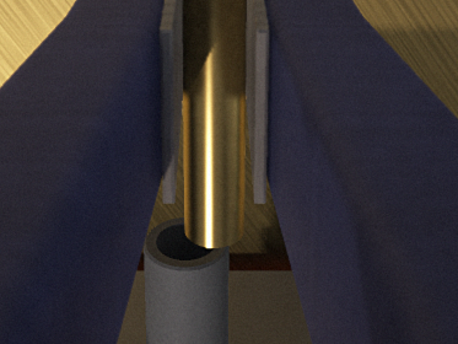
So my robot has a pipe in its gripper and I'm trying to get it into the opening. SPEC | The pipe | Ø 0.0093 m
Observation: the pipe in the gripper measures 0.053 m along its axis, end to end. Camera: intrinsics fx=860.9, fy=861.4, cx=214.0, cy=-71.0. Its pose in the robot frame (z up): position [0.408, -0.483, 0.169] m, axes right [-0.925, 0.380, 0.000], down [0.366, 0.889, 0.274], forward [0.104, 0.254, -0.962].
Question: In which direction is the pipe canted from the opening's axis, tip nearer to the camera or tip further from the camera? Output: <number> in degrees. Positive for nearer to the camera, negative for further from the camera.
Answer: 0

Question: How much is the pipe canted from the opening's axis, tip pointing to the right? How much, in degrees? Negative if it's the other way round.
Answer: 0

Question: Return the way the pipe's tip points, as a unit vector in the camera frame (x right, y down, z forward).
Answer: [0.00, 0.96, 0.27]

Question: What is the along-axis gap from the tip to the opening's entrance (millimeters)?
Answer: 6.9 mm

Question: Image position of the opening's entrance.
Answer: x=186, y=241

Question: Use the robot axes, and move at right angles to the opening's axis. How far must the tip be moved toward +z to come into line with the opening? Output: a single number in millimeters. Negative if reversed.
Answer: -6.6

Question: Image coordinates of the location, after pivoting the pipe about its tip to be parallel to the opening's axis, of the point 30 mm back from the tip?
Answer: x=214, y=50

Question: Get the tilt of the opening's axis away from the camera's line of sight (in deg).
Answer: 54°

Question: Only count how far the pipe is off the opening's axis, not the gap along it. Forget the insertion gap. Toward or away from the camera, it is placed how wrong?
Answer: Too much toward the camera

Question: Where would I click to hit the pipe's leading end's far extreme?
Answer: x=213, y=211

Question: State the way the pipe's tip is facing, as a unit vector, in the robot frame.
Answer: [0.38, 0.92, 0.00]

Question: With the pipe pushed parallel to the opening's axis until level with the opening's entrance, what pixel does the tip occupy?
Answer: x=214, y=266

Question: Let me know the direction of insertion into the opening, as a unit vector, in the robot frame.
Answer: [0.38, 0.92, 0.00]

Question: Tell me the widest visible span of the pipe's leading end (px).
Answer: 60 px

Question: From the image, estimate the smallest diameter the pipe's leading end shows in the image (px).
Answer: 36 px

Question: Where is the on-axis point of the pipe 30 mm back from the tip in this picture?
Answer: x=214, y=50

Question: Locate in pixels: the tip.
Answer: x=214, y=229

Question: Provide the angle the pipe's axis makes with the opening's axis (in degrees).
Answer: 0°
